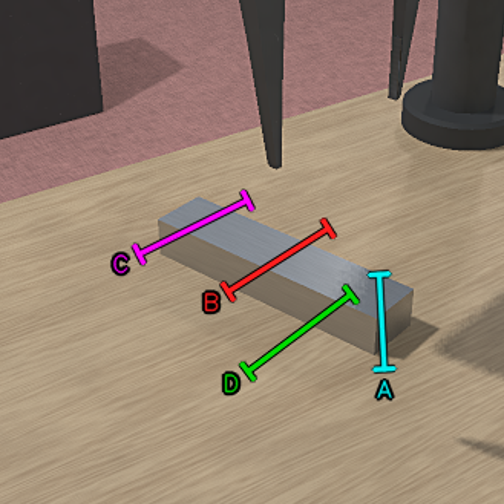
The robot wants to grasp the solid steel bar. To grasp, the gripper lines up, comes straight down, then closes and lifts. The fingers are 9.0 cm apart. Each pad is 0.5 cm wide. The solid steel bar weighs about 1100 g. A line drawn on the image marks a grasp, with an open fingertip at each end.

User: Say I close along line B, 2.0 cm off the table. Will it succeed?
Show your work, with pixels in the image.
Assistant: Open fingertips: (228, 291) and (328, 228)
Way in: clear.
The fingers overlap it by 0.5 cm from their tips.
Width at the pads: 3.6 cm
Once gripped, the pads press on it head-on.
Weight: about 1100 g
Center of mass: (280, 270), 0.1 cm horizontally from the middle of where it's gripped
The pads can hold that.
Answer: Yes.
